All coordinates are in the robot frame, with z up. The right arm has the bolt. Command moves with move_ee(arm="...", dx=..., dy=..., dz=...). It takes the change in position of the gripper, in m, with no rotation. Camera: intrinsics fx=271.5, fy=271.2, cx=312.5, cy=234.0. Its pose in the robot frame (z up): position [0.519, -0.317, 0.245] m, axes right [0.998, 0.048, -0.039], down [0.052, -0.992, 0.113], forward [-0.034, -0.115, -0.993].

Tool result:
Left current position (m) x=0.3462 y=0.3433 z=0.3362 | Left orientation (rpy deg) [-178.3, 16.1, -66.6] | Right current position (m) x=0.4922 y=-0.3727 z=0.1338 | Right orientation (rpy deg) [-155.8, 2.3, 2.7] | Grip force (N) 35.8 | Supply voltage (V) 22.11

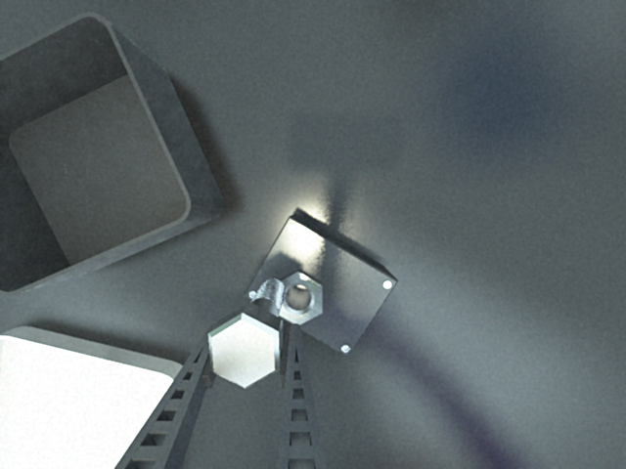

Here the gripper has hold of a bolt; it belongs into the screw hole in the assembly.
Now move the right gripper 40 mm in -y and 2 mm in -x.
move_ee(arm="right", dx=-0.0020, dy=-0.0400, dz=0.0000)
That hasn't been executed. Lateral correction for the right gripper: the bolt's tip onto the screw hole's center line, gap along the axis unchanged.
move_ee(arm="right", dx=0.0154, dy=-0.0053, dz=0.0000)
